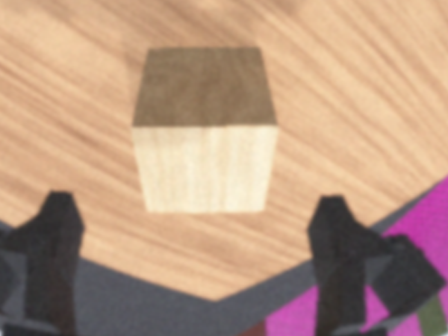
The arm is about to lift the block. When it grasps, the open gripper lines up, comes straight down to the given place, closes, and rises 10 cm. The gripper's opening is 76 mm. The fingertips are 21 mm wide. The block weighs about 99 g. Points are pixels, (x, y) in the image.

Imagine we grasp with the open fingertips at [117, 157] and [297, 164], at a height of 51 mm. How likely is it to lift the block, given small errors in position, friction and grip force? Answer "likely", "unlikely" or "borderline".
likely
